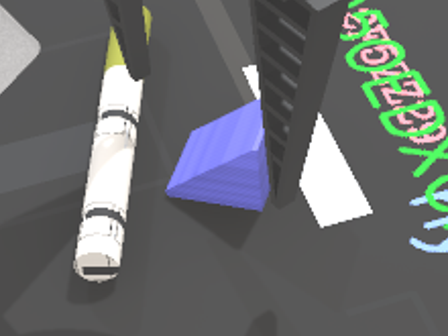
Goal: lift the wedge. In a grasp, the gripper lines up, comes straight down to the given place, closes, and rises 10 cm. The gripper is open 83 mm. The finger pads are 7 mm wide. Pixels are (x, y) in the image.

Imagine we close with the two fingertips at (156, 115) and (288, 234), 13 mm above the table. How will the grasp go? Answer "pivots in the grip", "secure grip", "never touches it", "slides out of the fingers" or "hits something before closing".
slides out of the fingers
